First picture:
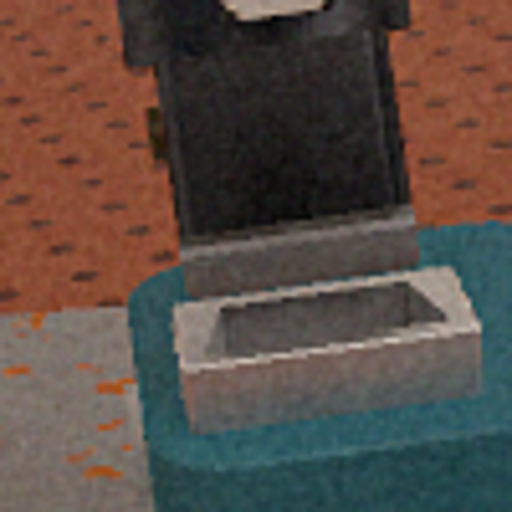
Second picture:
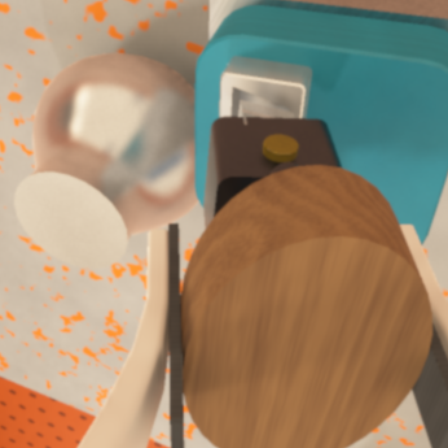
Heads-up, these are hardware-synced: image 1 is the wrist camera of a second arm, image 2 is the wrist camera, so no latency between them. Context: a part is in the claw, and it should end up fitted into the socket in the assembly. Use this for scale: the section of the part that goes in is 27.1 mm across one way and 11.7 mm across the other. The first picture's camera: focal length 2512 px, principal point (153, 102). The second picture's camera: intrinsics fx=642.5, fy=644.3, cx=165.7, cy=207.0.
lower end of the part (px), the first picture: (303, 281)
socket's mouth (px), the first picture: (321, 315)
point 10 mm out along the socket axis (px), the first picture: (312, 236)
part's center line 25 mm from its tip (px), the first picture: (272, 69)
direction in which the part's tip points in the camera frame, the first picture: [0.14, 0.99, -0.03]
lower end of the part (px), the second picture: (259, 150)
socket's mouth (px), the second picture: (256, 144)
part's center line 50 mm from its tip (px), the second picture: (292, 324)
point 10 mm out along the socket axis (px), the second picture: (245, 170)
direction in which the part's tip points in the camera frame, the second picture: [0.00, -0.65, 0.76]
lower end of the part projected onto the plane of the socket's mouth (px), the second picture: (263, 140)
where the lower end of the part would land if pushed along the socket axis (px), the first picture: (306, 312)
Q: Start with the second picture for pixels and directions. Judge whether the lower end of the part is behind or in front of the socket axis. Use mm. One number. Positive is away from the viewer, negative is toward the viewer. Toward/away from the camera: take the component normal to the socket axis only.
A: -1.9
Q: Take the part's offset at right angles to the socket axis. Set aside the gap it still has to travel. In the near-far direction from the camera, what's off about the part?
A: It's too near the camera.
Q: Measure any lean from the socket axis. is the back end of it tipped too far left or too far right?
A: right
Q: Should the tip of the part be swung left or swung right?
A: It should be swung right.
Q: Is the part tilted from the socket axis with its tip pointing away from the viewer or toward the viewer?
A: away
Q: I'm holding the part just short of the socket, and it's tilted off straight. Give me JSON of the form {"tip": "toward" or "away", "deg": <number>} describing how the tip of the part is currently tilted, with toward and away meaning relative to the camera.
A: {"tip": "away", "deg": 6}
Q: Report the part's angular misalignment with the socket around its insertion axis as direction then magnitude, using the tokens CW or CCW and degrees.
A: CW 3
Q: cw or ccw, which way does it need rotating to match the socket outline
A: ccw
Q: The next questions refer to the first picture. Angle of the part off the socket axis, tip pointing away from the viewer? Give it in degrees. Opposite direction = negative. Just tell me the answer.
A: -20
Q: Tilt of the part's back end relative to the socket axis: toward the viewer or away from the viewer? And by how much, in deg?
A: away, 20°
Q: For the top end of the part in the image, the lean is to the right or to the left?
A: left
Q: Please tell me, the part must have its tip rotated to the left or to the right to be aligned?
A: To the left.
